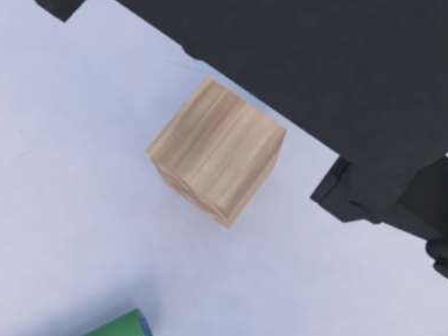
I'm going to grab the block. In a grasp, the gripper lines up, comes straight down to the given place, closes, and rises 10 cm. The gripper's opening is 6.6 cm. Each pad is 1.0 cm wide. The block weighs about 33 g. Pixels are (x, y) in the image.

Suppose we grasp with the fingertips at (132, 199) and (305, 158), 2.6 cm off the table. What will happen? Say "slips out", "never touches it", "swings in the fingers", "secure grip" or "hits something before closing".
slips out
